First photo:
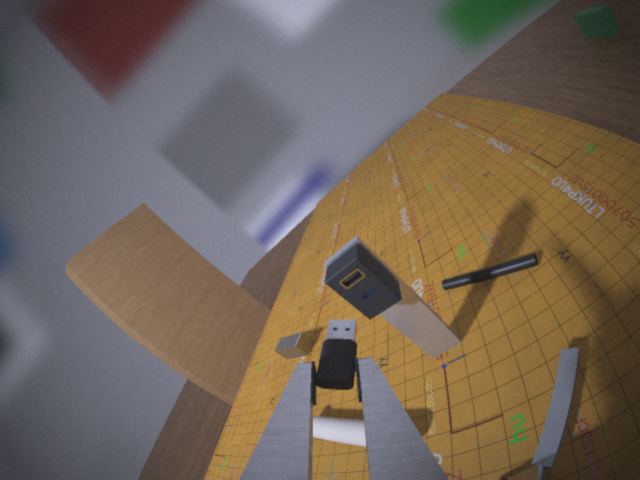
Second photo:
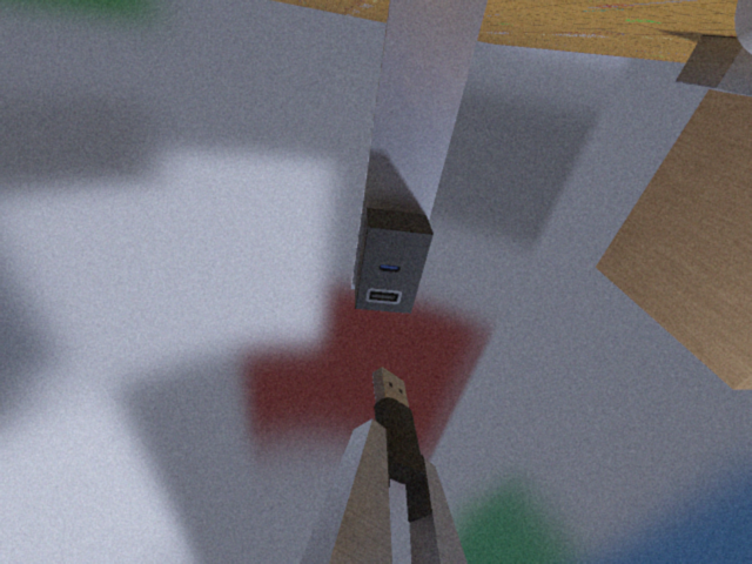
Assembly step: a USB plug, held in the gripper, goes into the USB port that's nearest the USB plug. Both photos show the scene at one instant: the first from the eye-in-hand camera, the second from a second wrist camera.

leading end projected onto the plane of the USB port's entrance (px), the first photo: [346, 273]
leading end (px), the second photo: [388, 376]
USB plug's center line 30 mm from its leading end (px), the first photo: [334, 380]
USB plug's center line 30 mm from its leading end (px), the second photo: [402, 467]
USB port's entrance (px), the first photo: [352, 279]

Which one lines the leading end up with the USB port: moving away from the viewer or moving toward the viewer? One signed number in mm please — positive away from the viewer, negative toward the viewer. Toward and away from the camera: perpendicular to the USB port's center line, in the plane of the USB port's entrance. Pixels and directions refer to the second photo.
-4.7

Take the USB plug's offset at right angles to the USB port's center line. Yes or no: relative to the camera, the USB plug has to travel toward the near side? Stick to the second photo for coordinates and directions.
Yes
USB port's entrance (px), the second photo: [383, 296]
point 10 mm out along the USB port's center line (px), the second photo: [385, 312]
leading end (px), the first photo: [342, 322]
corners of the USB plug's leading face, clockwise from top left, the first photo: [329, 319], [356, 319], [356, 326], [330, 325]
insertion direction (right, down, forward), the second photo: [-0.04, -0.59, 0.80]

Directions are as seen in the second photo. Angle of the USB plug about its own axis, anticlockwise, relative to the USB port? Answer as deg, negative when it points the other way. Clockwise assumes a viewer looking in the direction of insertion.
-40

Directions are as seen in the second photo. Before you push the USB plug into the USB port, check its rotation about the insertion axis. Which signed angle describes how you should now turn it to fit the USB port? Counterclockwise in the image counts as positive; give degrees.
+40°

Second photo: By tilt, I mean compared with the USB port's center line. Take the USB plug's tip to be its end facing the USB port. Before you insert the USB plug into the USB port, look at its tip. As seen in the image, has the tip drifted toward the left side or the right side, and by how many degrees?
The left side, 3 degrees

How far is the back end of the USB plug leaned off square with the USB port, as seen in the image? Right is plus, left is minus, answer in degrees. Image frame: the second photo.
3°
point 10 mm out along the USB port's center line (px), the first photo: [351, 290]
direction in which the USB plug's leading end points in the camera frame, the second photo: [-0.10, -0.60, 0.80]
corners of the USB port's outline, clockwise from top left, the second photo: [370, 290], [399, 293], [397, 302], [368, 299]
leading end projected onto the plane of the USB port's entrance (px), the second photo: [381, 305]

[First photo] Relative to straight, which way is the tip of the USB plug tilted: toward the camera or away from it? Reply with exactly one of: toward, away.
toward

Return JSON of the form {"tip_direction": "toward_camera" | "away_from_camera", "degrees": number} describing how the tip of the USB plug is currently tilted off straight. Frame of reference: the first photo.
{"tip_direction": "toward_camera", "degrees": 2}

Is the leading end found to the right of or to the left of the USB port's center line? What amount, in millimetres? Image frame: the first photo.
left, 3.4 mm
